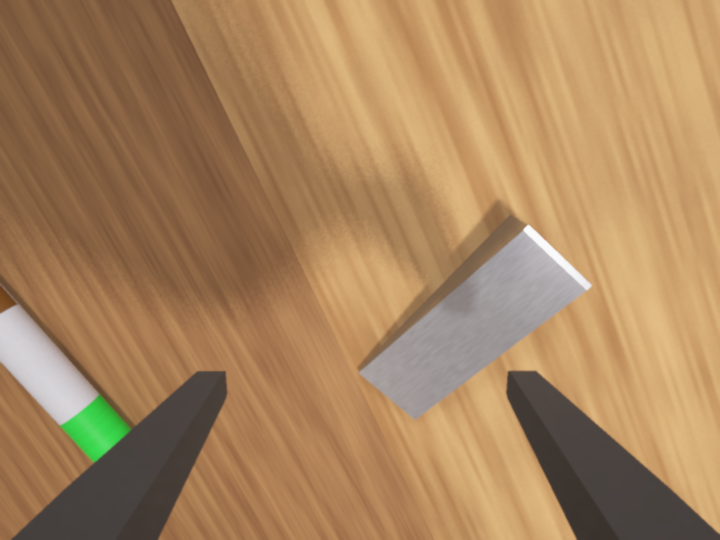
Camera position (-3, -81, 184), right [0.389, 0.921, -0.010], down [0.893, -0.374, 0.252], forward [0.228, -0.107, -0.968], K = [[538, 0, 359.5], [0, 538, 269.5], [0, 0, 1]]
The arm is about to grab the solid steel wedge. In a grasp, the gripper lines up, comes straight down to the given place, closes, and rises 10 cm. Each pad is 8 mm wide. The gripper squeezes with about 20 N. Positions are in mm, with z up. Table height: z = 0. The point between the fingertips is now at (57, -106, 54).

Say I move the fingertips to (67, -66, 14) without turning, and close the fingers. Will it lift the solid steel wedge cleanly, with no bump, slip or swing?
No
